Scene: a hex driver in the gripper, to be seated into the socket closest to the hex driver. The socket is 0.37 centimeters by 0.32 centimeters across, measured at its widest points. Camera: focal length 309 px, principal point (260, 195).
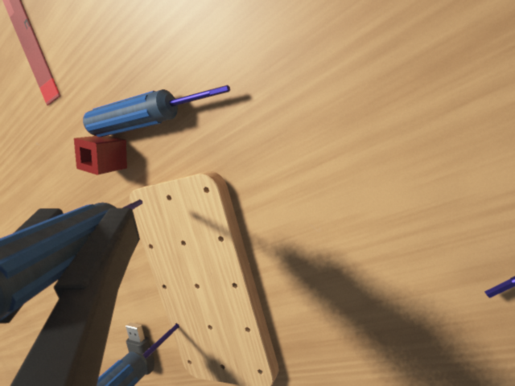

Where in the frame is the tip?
(140, 202)
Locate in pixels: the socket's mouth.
(169, 197)
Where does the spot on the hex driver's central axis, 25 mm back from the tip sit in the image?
(118, 213)
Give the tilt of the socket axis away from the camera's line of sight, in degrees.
45
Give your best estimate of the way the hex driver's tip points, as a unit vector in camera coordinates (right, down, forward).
[-0.02, -0.18, 0.98]
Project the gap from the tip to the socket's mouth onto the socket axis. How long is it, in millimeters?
20.1 mm
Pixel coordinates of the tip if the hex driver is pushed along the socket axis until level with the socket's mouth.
(167, 192)
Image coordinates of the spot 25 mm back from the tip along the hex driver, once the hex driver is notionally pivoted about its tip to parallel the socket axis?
(96, 217)
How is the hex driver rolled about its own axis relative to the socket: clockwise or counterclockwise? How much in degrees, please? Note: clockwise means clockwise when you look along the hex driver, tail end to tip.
Unclear from this view: probably between 25 deg clockwise and 31 deg counterclockwise. A closer look or another angle would help.
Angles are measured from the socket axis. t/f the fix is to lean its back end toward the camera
false
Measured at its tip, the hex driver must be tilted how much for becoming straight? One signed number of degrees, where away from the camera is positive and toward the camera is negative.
-27°
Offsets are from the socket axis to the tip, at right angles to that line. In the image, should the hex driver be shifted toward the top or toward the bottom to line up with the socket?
Toward the bottom
